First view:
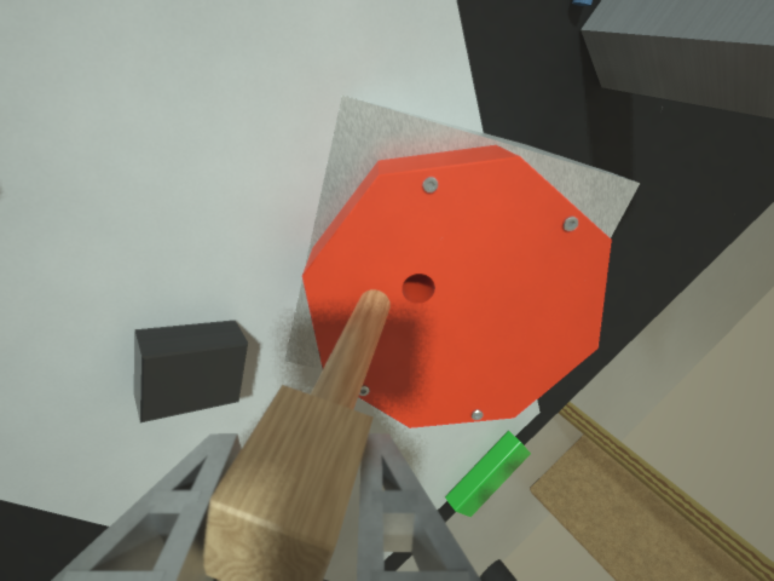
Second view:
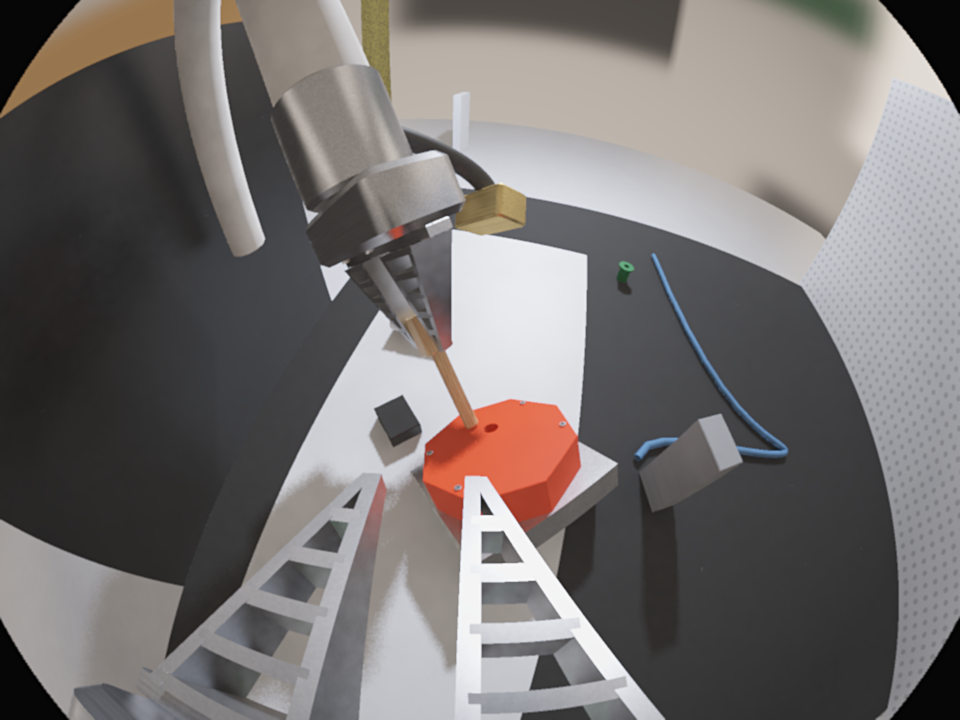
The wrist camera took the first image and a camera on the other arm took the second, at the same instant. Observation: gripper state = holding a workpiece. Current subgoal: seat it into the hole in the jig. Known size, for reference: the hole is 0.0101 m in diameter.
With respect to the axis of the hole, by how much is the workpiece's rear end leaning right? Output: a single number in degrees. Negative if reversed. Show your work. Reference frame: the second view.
Tip at (472, 425)
50 mm back along its center line: (440, 357)
If it were straight, that would be at (449, 357)
The difference has a component of 9.5 px left
At about 1.65 px/mm, that's 9.5 / 1.65 = 5.8 mm
Its rear end leans asin(5.8 / 50) = 7° that way, so its tip points right
So: -7

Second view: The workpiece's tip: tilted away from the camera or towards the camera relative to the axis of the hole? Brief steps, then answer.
Tip at (472, 425)
50 mm back along its center line: (440, 357)
If it were straight, that would be at (449, 357)
The difference has a component of 4.5 px away from the camera
At about 0.55 px/mm, that's 4.5 / 0.55 = 8.2 mm
Its rear end leans asin(8.2 / 50) = 9° that way, so its tip points towards the camera
So: towards

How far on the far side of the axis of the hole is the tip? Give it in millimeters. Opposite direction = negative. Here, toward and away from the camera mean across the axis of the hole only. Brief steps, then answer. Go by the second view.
The second view: tip at (472, 425), hole at (490, 428)
The first view: tip at (375, 302), hole at (418, 288)
Let g be the gap along the axis, d the offset away from the second view's camera, and s the offset to the right in the second view
s ≈ -10.8 mm
In the second view it looks 5.0 mm out along the axis: 0.84 g + 0.55 d + 0.02 s = 5.0
In the first view it looks 1.3 mm out along the axis: 0.44 g - 0.67 d - 0.59 s = 1.3
Solving: g = 0.9 mm, d = 8.1 mm
So: 8.1
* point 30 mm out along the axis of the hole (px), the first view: (430, 343)
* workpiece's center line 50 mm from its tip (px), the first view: (325, 415)
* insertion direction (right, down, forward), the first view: [0.00, -0.44, 0.90]
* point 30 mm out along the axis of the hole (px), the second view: (478, 387)
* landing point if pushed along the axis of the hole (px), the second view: (472, 426)
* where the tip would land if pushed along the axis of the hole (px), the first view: (375, 301)

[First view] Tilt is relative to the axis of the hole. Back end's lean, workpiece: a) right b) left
b

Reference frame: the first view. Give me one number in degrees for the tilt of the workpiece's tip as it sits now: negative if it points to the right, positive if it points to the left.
-11°

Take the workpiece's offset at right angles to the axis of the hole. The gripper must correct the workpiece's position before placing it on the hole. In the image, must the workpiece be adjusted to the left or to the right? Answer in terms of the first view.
To the right

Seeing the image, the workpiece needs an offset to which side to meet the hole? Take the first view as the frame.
The right
